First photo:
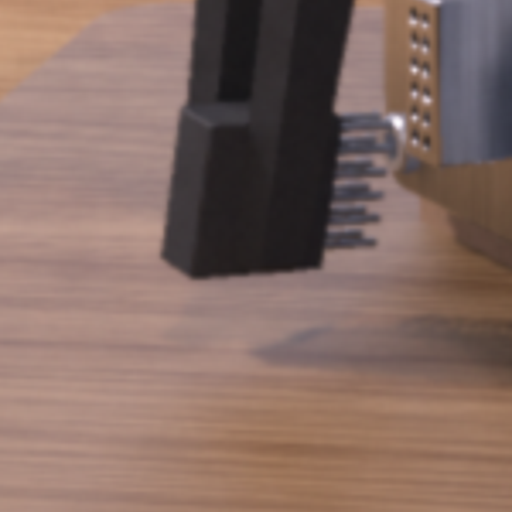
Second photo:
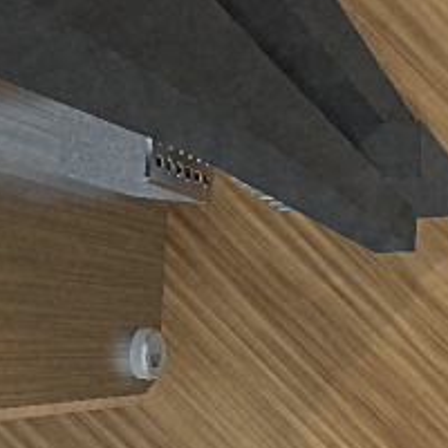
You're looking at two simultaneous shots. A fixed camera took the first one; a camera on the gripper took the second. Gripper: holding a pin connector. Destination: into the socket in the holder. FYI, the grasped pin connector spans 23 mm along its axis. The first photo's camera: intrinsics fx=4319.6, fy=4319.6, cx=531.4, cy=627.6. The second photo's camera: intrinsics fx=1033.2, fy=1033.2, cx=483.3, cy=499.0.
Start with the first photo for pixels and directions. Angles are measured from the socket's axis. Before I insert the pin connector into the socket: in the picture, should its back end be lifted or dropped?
Dropped
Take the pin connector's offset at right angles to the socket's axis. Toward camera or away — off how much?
3.1 mm away from the camera.
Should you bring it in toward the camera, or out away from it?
In toward the camera
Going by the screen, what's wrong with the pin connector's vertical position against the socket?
It's low
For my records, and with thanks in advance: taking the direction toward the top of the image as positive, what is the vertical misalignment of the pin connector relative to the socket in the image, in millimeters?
-9.5 mm
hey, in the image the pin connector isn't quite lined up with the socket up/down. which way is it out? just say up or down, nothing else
down
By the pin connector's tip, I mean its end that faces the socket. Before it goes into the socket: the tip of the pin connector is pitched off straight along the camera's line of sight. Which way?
Away from the lens
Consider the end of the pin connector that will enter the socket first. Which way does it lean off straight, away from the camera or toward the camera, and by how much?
Away from the camera, 9°
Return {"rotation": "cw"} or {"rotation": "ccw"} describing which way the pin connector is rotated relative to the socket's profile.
{"rotation": "cw"}
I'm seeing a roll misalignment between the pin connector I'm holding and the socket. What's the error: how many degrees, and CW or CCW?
8° CW
